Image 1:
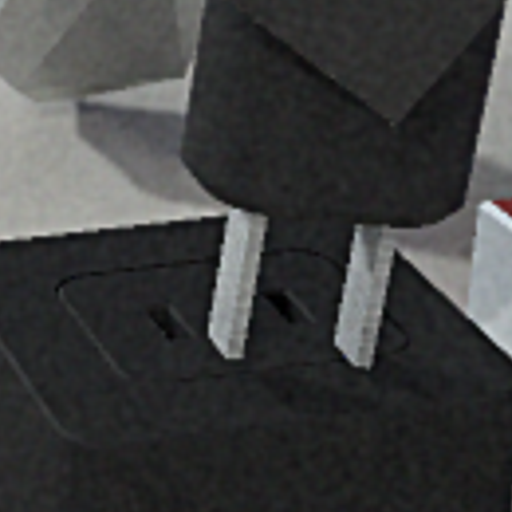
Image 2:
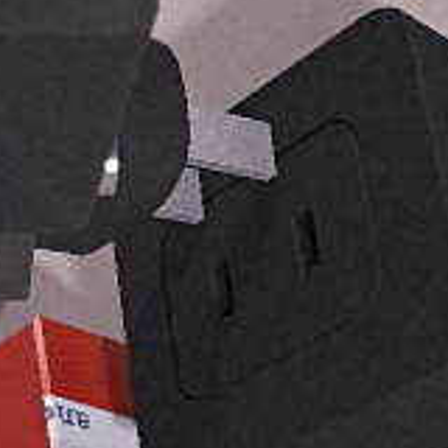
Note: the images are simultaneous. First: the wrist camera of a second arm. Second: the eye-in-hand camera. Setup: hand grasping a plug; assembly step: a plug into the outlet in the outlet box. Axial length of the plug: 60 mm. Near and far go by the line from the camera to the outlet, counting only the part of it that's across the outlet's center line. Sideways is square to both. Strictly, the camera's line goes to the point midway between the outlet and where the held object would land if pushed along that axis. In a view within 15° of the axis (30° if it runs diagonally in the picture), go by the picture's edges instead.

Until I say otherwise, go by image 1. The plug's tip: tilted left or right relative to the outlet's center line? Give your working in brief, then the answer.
Tip at [287, 354]
20 mm back along its center line: [325, 154]
If it were straight, that would be at [303, 162]
The difference has a component of 21.9 px right
At about 11.05 px/mm, that's 21.9 / 11.05 = 2.0 mm
Its back end leans asin(2.0 / 20) = 6° that way, so its tip points left
Answer: Left
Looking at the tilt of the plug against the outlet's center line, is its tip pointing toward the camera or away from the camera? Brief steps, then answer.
If it were straight, the plug would be seen about 63° from end-on
It's seen about 71° from end-on
Its back end leans 71 - 63 = 8° away from the camera, so its tip points toward the camera
Answer: Toward
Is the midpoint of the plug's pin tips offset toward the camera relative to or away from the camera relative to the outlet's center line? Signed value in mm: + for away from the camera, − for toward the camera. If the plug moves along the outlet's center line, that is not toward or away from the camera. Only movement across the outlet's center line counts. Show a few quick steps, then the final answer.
Image 1: tip at [287, 354], outlet at [229, 313]
Image 2: tip at [233, 175], outlet at [262, 264]
Let g be the gap along the axis, d the offset away from image 1's camera, and s the offset to the right in image 1
s ≈ 5.9 mm
In image 1 it looks -3.5 mm out along the axis: 0.89 g + 0.45 d - 0.01 s = -3.5
In image 2 it looks -8.1 mm across the axis (down is positive): 0.95 d + 0.31 s = -8.1
Solving: g = 1.4 mm, d = -10.5 mm
Answer: -10.5
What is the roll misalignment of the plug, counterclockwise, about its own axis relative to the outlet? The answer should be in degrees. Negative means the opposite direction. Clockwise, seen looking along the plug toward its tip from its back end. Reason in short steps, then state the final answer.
Across its tip, its midline runs from [216, 349] to [358, 358]
Matched to the outlet, that would run from [219, 353] to [355, 355]
So it's rolled about 7° clockwise
Answer: -7
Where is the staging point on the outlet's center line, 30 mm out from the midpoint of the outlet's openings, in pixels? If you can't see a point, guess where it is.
[248, 30]
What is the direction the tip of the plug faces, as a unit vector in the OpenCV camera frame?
[-0.11, 0.94, 0.32]
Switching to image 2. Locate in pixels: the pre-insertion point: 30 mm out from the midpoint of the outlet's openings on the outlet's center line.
[68, 184]
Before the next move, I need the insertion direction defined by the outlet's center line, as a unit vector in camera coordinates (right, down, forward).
[0.77, 0.15, 0.62]
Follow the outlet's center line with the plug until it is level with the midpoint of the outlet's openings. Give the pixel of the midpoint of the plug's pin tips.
[241, 179]
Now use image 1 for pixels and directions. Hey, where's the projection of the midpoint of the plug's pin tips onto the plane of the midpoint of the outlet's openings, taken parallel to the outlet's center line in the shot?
[286, 366]
